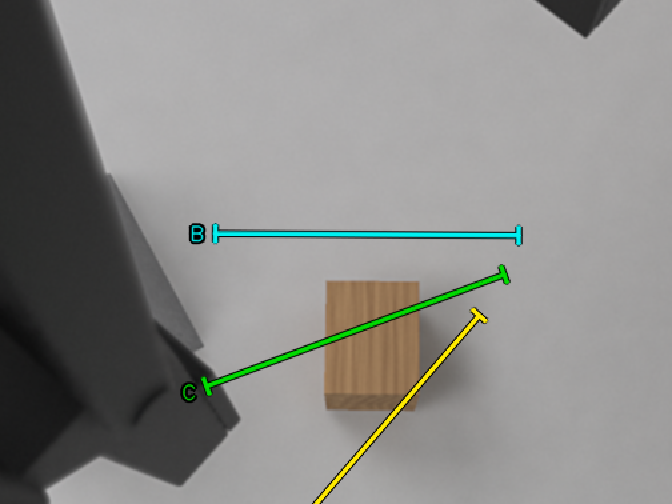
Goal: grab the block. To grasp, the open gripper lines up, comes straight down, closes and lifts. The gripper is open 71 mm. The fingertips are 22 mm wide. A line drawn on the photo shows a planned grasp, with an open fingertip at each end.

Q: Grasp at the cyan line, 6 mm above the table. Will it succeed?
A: No.
